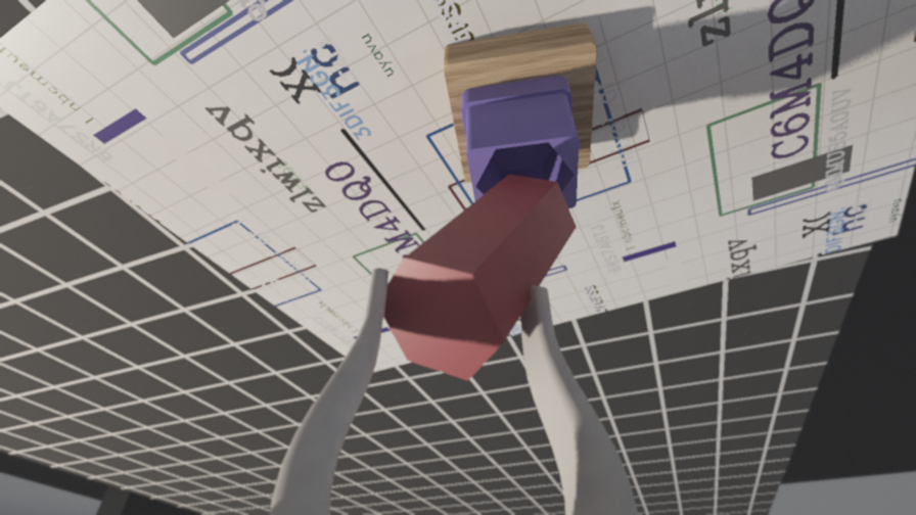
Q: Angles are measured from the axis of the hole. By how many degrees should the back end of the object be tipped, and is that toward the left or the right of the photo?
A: 20°, toward the right.
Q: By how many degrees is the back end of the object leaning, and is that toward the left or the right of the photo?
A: 20°, toward the left.
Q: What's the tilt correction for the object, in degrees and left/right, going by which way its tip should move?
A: 20° left
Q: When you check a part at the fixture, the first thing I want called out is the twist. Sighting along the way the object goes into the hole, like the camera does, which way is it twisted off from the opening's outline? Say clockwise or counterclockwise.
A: clockwise
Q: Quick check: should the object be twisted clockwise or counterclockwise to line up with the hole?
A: counterclockwise
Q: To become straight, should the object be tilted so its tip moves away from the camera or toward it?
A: It should be tilted so its tip moves toward the camera.
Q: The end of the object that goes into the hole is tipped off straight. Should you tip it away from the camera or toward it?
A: toward
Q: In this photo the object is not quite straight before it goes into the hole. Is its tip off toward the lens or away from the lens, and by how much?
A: Away from the lens, 27°
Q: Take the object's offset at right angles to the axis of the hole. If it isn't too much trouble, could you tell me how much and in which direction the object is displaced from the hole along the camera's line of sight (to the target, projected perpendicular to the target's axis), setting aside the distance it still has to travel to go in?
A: 8 mm away from the camera
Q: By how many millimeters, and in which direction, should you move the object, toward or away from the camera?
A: 8 mm toward the camera
